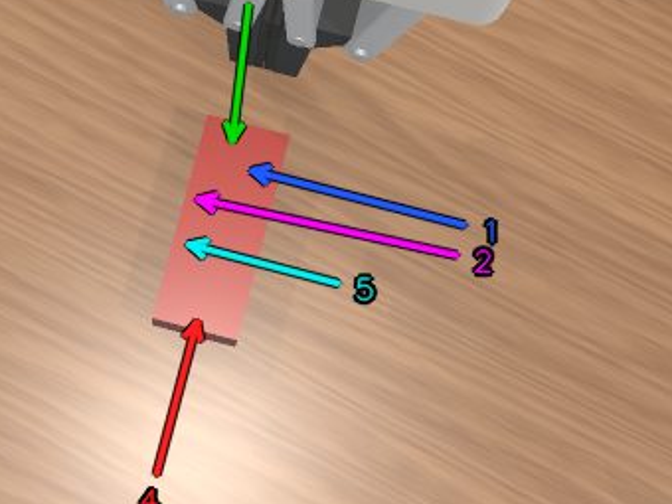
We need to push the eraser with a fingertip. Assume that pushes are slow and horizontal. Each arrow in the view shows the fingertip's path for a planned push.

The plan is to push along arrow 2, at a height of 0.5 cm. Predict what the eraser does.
It slides, and turns counterclockwise by about 40° (seen from above).
